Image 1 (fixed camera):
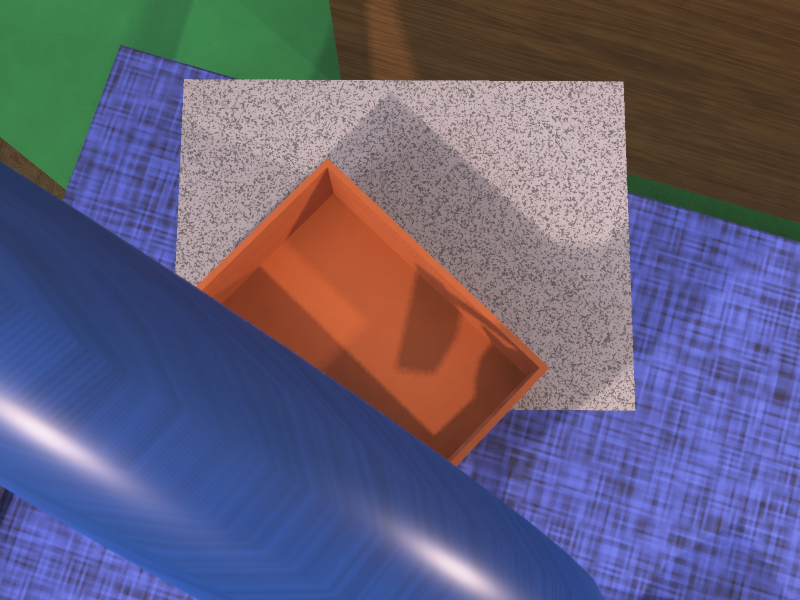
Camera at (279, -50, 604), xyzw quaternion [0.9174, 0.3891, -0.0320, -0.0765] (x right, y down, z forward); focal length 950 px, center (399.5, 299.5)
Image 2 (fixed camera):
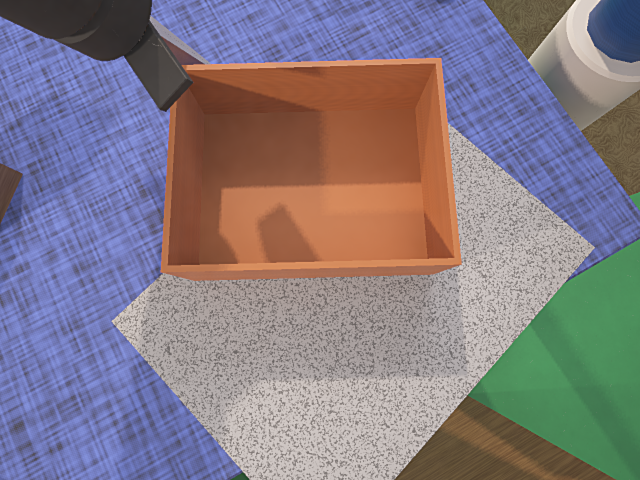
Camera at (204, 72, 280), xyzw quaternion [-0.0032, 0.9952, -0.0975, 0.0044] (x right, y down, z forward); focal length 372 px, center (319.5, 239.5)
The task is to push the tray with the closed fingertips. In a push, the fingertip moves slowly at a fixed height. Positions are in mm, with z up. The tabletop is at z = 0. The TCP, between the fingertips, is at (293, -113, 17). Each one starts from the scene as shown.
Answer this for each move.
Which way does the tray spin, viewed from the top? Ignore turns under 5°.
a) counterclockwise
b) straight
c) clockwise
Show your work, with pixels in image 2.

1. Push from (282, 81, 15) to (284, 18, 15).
Center of mass: (310, 180)
Path: (211, 326) to (214, 237)
Looking along the push, its line passes 71 mm left of the center of mass.
Pushing on the left turns it clockwise.
Answer: c

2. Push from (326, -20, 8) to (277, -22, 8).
Center of mass: (310, 180)
Path: (165, 190) to (229, 188)
The line of the push goes through the center of mass.
That leaves almost no lever to turn it.
Answer: b

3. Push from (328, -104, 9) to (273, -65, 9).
Center of mass: (310, 180)
Path: (172, 91) to (236, 135)
Looking along the push, its line passes 1 mm right of the center of mass.
That leaves almost no lever to turn it.
Answer: b
